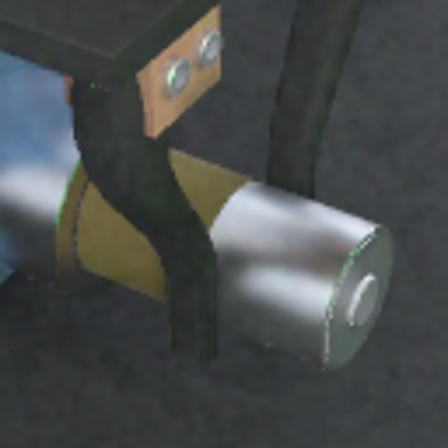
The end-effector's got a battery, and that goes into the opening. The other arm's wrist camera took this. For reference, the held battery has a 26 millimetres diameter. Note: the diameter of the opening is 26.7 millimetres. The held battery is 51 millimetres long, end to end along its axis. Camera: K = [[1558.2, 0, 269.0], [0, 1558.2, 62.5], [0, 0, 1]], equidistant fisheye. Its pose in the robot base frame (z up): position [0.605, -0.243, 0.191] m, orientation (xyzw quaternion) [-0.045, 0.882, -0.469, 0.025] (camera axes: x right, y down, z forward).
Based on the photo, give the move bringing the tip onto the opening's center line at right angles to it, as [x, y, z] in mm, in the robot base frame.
[0.0, 0.0, 0.0]
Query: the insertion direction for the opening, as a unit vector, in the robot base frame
[0.91, -0.42, 0.00]
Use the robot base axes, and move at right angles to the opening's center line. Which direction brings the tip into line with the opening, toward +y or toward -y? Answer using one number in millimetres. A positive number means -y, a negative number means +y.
0.0
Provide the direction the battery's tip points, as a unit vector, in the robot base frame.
[0.91, -0.42, 0.00]
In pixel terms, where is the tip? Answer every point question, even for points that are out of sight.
(116, 204)
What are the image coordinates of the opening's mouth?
(115, 204)
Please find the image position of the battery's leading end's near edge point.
(83, 191)
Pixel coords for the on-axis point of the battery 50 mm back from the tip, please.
(360, 299)
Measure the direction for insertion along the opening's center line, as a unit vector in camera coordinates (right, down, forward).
[-0.86, -0.28, 0.42]
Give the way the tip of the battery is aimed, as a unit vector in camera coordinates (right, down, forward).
[-0.86, -0.28, 0.42]
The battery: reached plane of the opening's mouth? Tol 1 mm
yes
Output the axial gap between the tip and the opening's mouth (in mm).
0.2 mm
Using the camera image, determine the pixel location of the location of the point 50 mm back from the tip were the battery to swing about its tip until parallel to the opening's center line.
(360, 300)
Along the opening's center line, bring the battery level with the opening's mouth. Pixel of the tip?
(115, 204)
